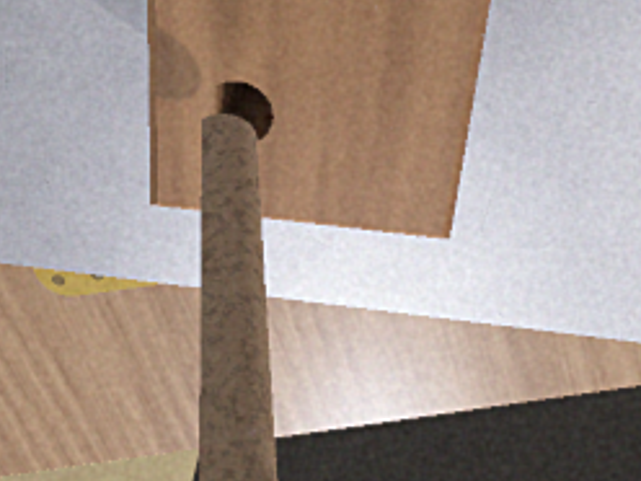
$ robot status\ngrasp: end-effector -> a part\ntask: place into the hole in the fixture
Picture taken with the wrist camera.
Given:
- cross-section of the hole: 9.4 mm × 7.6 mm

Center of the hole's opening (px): (237, 114)
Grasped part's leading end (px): (221, 141)
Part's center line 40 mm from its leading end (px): (227, 432)
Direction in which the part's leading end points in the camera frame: [-0.04, -0.66, 0.75]
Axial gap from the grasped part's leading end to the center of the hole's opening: 7 mm
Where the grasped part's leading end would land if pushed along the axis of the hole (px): (231, 113)
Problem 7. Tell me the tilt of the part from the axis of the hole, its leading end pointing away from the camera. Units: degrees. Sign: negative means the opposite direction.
-9
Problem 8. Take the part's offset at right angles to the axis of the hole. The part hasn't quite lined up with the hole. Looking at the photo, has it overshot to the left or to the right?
It has overshot to the left.
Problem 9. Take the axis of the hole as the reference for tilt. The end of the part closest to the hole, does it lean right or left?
It leans left.
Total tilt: 16°
